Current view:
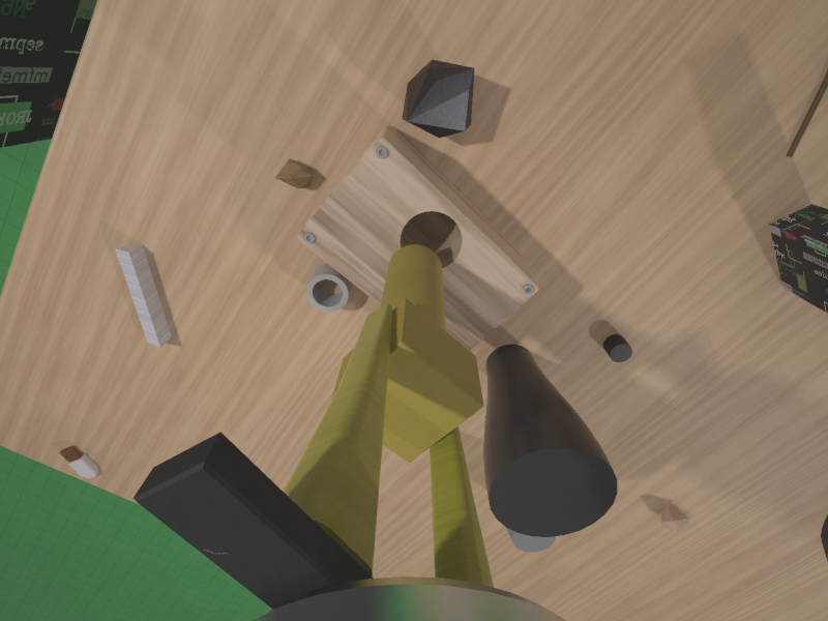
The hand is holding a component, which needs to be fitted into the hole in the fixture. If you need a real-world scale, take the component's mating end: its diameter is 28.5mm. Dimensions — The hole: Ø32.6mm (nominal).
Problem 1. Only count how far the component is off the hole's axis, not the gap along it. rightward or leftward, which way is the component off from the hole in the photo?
leftward

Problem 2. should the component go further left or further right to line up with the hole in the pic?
further right

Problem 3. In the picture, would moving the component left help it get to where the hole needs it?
No

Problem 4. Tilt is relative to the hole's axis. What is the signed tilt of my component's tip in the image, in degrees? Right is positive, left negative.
2°

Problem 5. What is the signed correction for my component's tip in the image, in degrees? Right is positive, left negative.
-2°

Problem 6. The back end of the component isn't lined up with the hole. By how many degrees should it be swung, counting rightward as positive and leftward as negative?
+2°

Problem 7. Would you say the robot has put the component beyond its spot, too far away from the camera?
Yes
